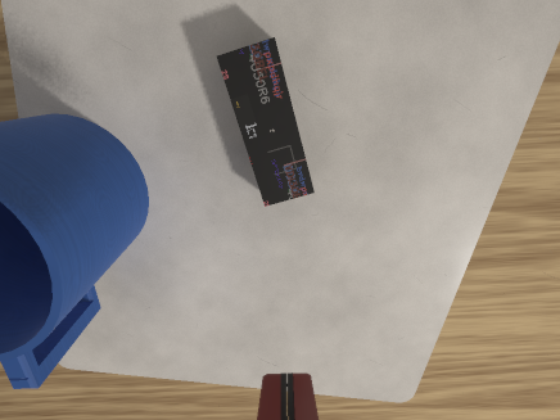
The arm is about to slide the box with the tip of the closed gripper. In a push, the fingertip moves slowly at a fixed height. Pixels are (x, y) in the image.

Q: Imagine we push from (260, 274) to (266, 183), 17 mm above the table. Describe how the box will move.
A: It slides along with almost no turn.

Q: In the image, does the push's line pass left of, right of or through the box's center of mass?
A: Through it

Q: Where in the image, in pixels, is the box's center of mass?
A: (269, 127)

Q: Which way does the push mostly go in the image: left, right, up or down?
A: up
